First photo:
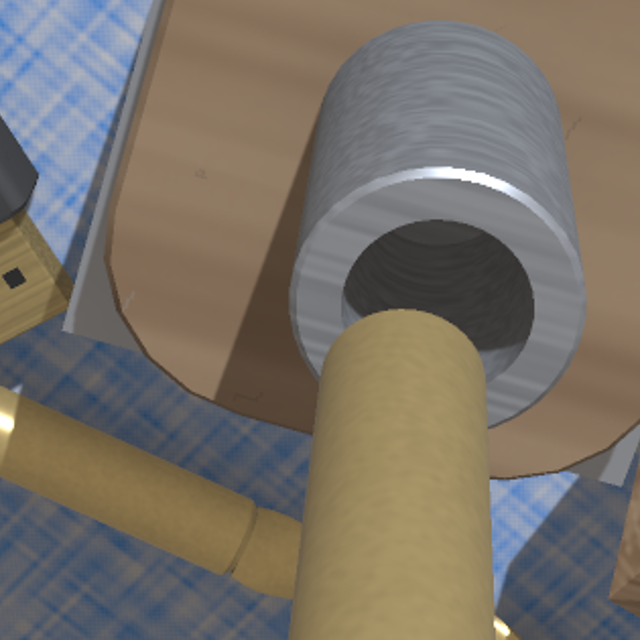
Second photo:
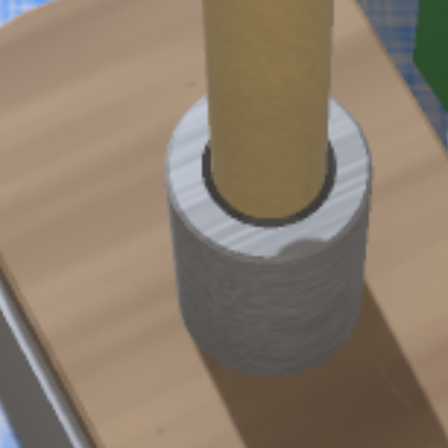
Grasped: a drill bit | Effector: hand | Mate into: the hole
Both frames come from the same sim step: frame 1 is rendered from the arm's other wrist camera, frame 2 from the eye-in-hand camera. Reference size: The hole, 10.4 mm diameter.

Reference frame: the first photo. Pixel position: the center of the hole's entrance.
(437, 308)

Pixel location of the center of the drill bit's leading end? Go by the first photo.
(403, 376)

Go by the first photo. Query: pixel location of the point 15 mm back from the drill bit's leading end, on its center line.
(396, 532)

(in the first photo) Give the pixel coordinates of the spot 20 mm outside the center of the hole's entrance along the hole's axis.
(435, 504)

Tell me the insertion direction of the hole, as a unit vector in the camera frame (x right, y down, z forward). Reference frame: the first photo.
[0.02, -0.32, 0.95]

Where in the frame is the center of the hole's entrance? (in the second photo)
(269, 166)

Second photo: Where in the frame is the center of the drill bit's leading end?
(268, 171)

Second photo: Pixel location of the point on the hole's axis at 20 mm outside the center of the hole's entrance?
(268, 43)

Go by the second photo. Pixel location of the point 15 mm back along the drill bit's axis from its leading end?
(268, 79)

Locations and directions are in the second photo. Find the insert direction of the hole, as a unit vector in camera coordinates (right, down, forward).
[-0.10, 0.33, 0.94]

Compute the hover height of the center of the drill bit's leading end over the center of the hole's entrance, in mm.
4.4 mm

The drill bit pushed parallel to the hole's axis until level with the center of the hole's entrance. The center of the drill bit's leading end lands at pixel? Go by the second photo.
(269, 195)

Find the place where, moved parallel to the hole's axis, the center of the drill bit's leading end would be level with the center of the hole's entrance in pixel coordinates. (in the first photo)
(405, 338)

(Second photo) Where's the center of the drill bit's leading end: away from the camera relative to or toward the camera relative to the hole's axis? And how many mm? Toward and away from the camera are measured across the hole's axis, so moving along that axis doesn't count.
toward, 2.5 mm

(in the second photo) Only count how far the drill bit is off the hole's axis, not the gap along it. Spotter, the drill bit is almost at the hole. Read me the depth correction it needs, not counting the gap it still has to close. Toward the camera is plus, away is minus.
-2.5 mm

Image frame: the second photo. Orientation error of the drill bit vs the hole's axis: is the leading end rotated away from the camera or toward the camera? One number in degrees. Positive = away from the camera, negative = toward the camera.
0

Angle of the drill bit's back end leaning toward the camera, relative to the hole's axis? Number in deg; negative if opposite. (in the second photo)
0
